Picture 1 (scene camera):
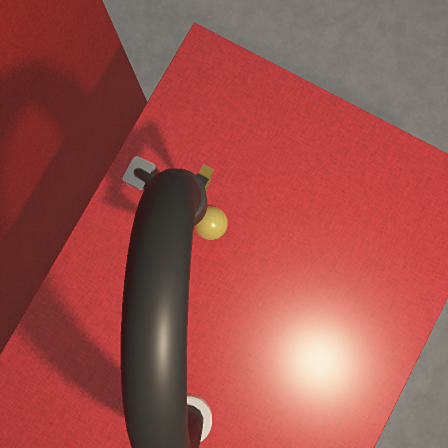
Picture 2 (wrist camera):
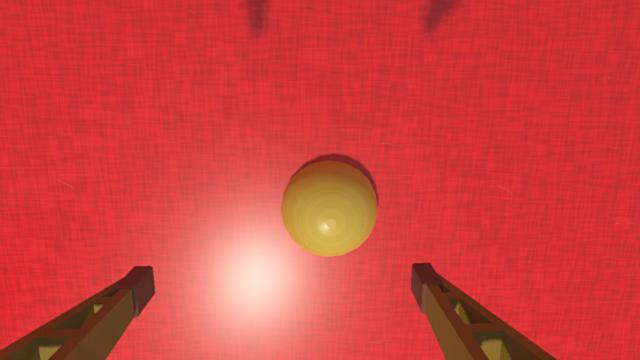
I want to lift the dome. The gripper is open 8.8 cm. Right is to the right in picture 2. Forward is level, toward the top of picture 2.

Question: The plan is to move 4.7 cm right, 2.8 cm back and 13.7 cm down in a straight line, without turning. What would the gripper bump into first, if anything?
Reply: The dome
